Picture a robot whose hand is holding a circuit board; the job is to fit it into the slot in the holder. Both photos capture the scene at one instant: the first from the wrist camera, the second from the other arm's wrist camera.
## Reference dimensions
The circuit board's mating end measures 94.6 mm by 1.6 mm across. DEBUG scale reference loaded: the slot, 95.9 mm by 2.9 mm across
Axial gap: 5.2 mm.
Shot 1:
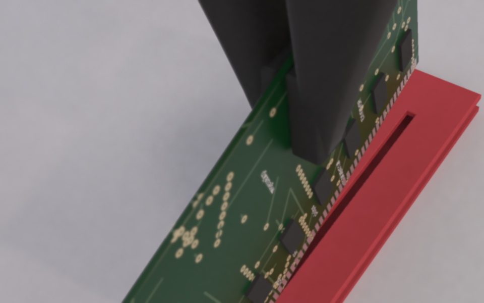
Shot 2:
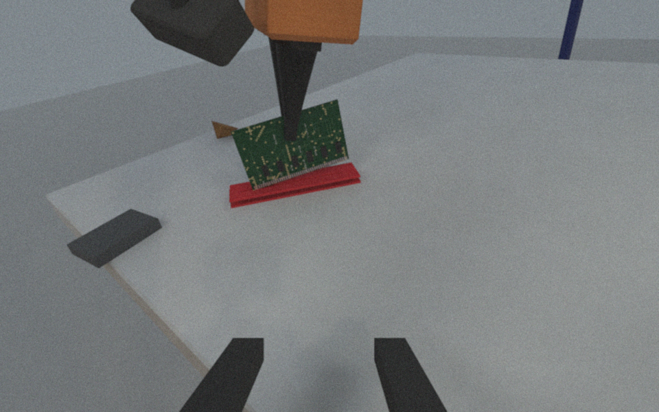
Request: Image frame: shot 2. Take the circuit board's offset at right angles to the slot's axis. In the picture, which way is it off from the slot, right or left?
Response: right
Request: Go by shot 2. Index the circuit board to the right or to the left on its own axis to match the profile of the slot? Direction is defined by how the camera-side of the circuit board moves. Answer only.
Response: left
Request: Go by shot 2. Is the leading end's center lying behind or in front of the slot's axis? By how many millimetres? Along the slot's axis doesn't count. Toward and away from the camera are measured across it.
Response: 1.2 mm behind
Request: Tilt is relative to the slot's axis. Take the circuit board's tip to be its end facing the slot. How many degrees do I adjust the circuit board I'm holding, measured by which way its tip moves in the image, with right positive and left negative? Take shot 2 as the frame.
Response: -6°
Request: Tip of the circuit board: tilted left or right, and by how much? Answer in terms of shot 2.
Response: Right by 6°
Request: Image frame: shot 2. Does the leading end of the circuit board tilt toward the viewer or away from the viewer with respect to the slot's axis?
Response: away
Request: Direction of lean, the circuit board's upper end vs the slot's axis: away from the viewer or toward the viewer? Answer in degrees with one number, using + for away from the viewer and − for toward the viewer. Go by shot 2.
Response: -2
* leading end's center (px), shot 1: (332, 200)
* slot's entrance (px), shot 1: (314, 239)
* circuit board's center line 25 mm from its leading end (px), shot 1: (316, 157)
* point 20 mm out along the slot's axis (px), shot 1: (302, 204)
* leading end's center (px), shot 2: (301, 174)
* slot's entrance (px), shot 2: (292, 181)
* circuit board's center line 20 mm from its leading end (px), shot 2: (296, 155)
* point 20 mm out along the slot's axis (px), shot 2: (288, 162)
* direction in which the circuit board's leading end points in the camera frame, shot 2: [0.20, 0.80, 0.56]
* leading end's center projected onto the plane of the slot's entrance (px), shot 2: (302, 179)
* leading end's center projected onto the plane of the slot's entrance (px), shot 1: (334, 209)
